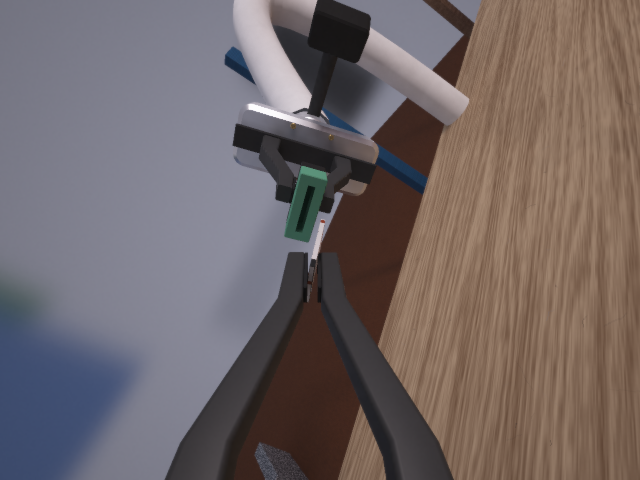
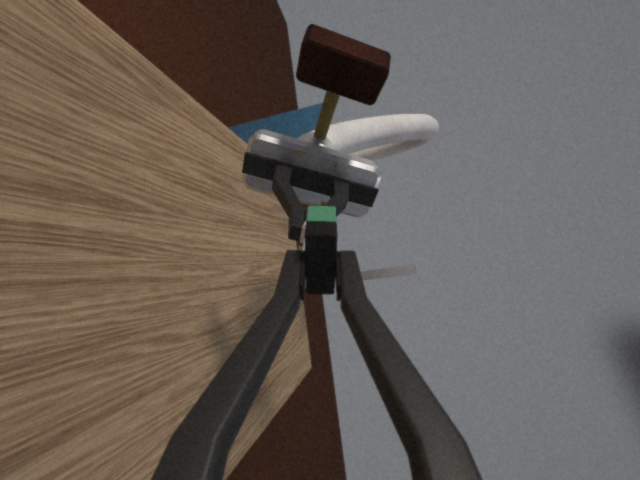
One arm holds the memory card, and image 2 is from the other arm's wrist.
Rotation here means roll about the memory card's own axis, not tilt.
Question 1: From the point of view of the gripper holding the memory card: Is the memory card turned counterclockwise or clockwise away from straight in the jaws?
Clockwise
